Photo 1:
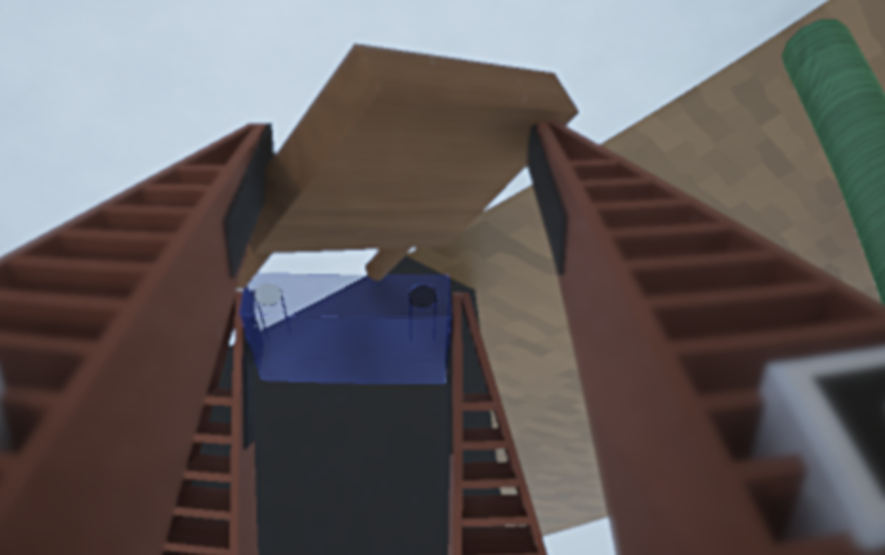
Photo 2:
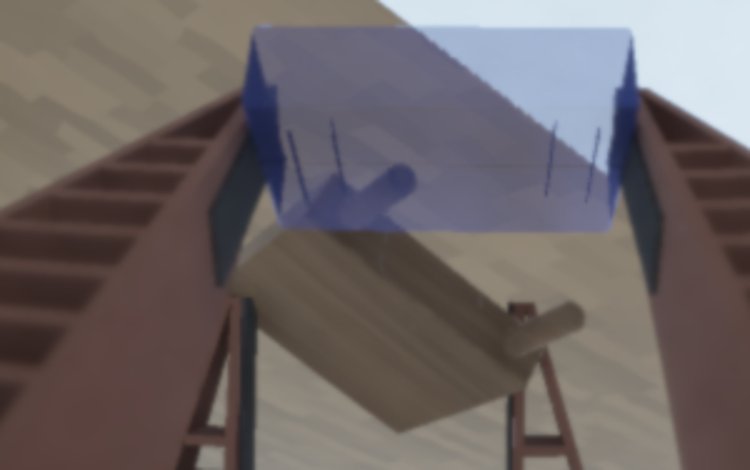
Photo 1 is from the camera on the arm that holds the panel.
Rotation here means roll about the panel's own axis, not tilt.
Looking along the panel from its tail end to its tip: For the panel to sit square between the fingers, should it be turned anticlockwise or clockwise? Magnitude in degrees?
clockwise, 27°

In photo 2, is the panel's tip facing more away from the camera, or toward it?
toward

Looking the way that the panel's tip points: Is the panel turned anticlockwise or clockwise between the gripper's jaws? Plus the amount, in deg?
anticlockwise, 27°

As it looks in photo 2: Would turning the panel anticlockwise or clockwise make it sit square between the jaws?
anticlockwise
